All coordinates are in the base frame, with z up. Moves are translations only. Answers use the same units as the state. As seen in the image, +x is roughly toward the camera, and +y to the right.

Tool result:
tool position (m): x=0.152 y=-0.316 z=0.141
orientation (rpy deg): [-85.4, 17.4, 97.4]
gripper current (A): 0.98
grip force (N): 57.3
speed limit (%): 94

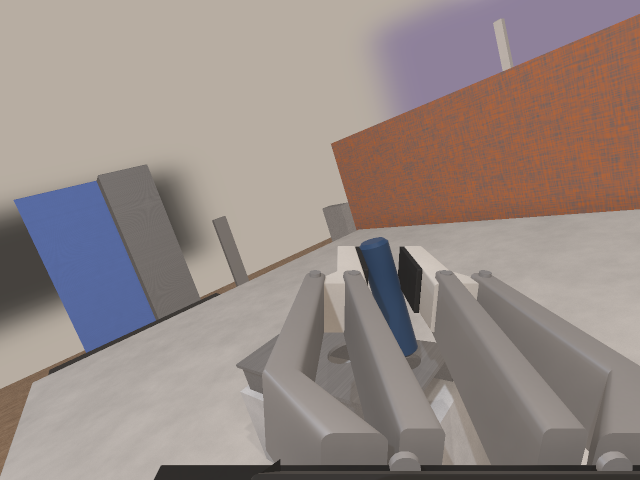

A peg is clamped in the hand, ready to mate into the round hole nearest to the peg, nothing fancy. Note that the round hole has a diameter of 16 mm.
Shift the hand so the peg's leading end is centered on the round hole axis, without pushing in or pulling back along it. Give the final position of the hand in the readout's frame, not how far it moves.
x=0.148 y=-0.317 z=0.141

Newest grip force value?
57.3 N

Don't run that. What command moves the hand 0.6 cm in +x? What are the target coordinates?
x=0.158 y=-0.316 z=0.141
